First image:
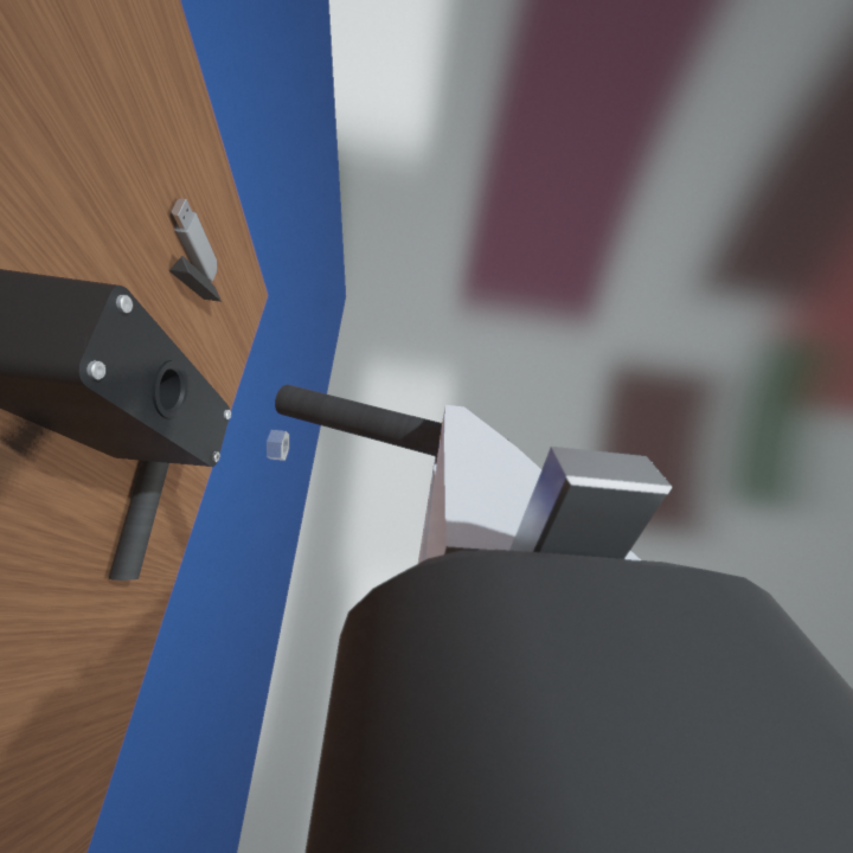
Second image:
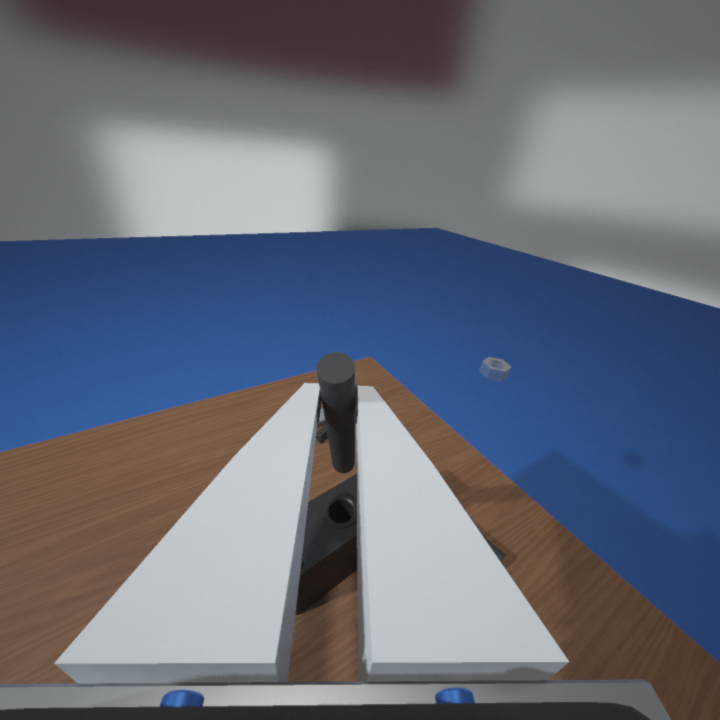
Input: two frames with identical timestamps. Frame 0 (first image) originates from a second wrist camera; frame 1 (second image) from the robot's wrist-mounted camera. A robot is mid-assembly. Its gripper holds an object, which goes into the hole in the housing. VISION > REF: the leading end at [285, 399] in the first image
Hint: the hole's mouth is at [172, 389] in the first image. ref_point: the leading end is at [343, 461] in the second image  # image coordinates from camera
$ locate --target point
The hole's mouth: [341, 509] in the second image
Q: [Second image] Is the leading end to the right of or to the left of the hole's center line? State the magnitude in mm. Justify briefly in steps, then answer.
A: Leading end at [343, 461], hole at [341, 509]
Gap along the axis ≈ 43.1 mm
Pushed straight in, it lands at [340, 508]
Its miss has a component of 1.2 px to the left
Scale that way ≈ 1.6 px/mm
Offset = 1.2 / 1.6 = 0.7 mm
Final answer: left, 0.7 mm
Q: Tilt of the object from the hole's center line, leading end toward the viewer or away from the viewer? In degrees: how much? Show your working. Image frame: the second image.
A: If it were straight, the object would be seen about 41° from end-on
It's seen about 19° from end-on
Its tail end leans 41 - 19 = 22° toward the viewer, so its leading end points away from the viewer
Final answer: away, 22 degrees
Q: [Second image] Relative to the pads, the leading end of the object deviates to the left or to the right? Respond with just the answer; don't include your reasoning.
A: right
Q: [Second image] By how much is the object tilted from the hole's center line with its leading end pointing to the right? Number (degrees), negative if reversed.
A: 3
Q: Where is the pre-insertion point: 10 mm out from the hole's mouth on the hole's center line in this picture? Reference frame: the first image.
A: [199, 392]
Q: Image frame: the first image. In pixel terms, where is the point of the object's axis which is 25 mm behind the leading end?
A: [339, 413]
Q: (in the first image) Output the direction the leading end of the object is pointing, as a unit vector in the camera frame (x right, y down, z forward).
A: [-0.94, -0.24, 0.24]
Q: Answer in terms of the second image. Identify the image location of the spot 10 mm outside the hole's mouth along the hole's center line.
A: [341, 499]
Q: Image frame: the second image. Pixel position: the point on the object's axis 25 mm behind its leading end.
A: [342, 444]
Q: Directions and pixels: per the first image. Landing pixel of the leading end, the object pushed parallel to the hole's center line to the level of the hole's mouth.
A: [173, 387]
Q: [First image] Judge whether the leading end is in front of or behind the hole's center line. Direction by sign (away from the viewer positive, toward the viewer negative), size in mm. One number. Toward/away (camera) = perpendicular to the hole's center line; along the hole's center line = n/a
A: 0.2
